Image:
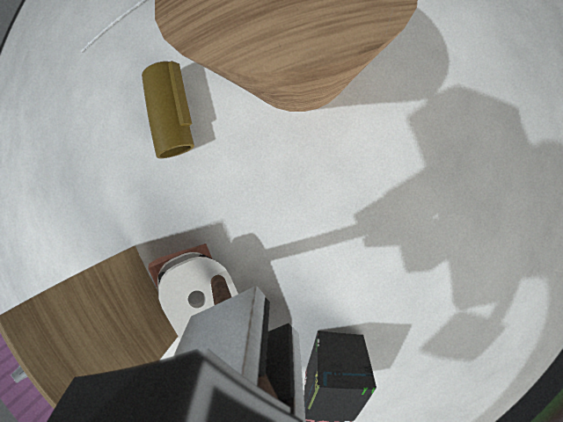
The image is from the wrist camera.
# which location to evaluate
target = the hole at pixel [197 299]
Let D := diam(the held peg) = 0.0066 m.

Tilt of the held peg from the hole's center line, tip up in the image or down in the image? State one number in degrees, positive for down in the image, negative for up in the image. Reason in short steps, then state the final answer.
Tip at [218, 282]
20 mm back along its center line: [222, 298]
If it were straight, that would be at [233, 294]
The difference has a component of 3.3 px down in the image
At about 2.7 px/mm, that's 3.3 / 2.7 = 1.2 mm
Its tail end leans asin(1.2 / 20) = 3° that way, so its tip points up in the image
Final answer: -3

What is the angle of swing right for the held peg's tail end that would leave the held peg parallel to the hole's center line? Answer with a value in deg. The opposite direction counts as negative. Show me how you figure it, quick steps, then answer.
Tip at [218, 282]
20 mm back along its center line: [222, 298]
If it were straight, that would be at [233, 294]
The difference has a component of 10.9 px left
At about 2.73 px/mm, that's 10.9 / 2.73 = 4.0 mm
Its tail end leans asin(4.0 / 20) = 12° that way, so its tip points right
Final answer: 12

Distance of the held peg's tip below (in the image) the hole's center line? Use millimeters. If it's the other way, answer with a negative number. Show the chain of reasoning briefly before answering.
Tip at [218, 282], hole at [197, 299]
Gap along the axis ≈ 0.8 mm
Pushed straight in, it lands at [217, 281]
Its miss has a component of 16.2 px up in the image
Scale that way ≈ 2.23 px/mm
Offset = 16.2 / 2.23 = 7.3 mm
Final answer: -7.3
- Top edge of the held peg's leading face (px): [218, 274]
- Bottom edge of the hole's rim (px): [197, 308]
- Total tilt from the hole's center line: 12°
